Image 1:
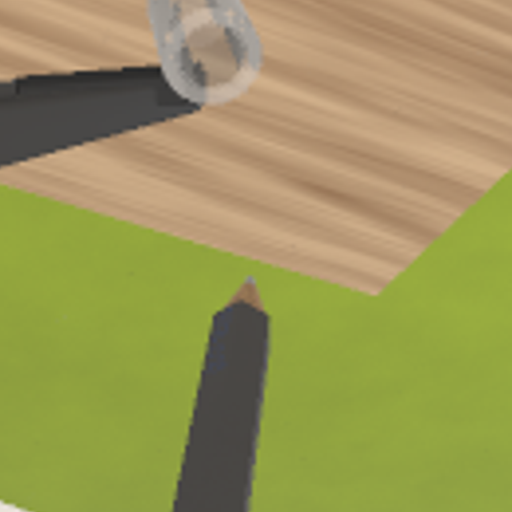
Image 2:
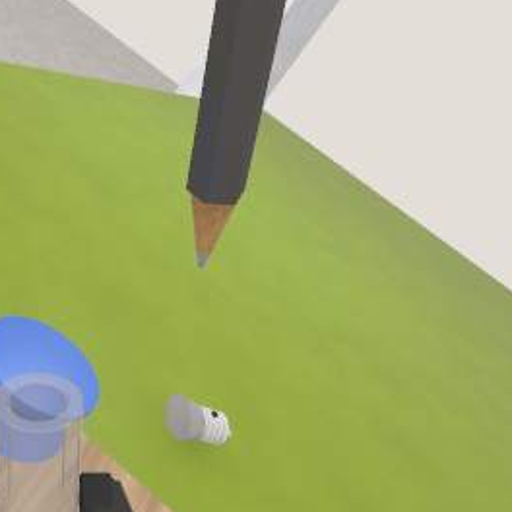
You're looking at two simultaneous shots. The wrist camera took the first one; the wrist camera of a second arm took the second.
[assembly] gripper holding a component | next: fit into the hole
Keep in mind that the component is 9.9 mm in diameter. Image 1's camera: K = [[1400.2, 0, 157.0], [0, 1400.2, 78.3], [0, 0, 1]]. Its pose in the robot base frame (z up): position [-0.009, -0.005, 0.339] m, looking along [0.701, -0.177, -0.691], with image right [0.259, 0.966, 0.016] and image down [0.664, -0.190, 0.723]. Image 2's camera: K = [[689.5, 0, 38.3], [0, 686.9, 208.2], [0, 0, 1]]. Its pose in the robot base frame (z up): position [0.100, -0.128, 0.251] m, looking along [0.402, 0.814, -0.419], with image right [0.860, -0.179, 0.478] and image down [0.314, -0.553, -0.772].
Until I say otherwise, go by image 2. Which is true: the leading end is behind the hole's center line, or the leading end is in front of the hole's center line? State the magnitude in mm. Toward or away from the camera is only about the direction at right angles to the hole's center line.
Behind, 6 mm
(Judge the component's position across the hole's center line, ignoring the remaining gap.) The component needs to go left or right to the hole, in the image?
Left
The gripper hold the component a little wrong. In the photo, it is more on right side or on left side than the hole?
Right side
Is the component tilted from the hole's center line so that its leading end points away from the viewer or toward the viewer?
Away
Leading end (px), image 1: [250, 278]
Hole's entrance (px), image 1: [212, 57]
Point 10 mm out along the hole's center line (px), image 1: [218, 75]
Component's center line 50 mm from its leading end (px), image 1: [221, 449]
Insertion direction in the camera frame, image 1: [-0.08, -0.32, 0.95]
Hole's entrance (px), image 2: [37, 399]
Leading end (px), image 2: [200, 266]
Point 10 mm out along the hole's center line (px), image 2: [38, 357]
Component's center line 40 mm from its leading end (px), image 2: [239, 63]
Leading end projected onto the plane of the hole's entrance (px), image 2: [184, 395]
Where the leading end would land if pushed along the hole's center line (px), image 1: [228, 207]
